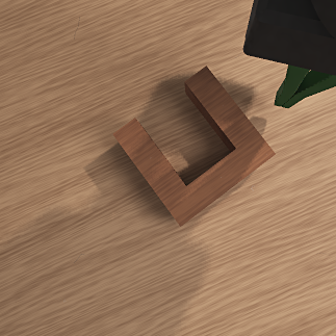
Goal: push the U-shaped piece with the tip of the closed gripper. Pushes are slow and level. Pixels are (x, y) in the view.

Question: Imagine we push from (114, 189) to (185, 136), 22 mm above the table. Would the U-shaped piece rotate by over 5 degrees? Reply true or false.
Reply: true
